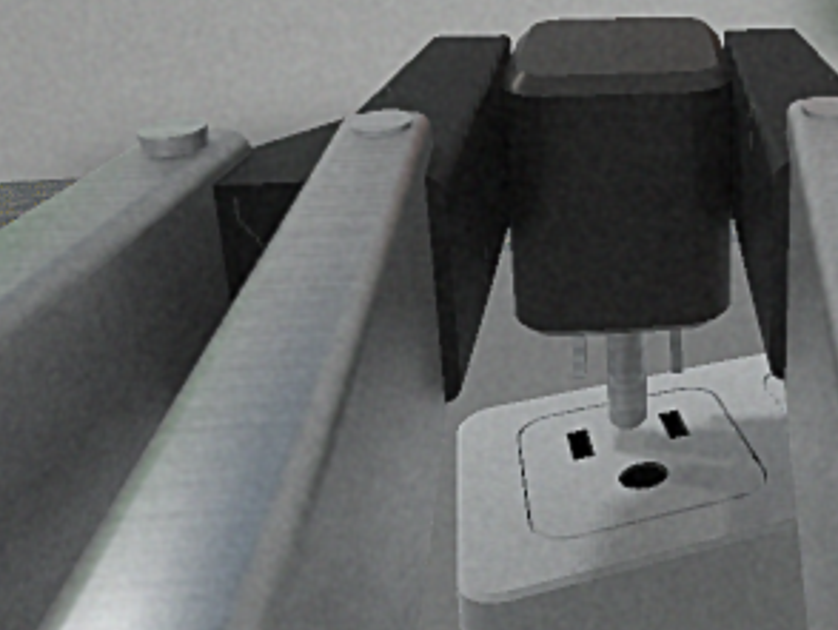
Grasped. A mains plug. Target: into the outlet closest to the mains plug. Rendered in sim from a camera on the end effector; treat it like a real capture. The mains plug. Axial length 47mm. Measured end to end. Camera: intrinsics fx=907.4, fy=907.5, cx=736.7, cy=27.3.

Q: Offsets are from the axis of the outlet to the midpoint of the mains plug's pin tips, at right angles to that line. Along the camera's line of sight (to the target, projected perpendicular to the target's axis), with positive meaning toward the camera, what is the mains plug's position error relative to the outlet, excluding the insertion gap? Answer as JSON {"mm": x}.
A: {"mm": -1.4}

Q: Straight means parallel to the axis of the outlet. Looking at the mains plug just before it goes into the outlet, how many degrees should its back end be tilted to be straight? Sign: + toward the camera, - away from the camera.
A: -12.4°

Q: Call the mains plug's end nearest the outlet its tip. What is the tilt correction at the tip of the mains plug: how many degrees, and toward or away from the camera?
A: 12.4° toward the camera

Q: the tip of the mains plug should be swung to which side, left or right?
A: right

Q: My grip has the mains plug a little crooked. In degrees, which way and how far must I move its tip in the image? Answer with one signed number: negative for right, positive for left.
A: -2.4°

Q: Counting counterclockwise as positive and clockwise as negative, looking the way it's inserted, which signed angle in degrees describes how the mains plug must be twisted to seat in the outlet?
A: 11.0°
